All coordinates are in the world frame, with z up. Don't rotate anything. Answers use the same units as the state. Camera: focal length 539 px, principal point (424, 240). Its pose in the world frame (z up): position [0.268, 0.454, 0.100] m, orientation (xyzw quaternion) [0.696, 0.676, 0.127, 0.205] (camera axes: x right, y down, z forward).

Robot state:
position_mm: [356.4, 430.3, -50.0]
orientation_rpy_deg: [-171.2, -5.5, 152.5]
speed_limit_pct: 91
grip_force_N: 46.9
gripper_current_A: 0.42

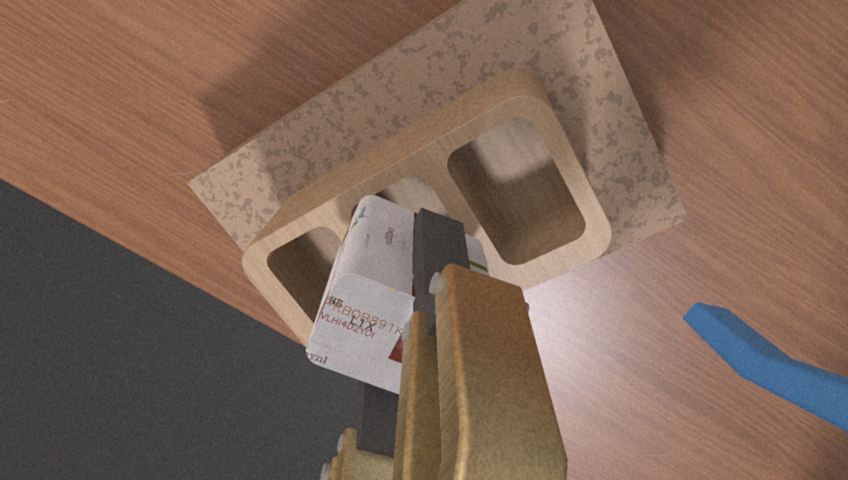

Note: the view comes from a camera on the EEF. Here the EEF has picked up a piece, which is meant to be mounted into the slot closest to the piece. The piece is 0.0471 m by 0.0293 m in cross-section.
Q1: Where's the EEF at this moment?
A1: [356.4, 430.3, -50.0]
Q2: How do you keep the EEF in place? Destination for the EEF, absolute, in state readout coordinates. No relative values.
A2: [356.4, 430.3, -50.0]
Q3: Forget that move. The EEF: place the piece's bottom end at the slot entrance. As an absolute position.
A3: [359.5, 431.8, -60.8]
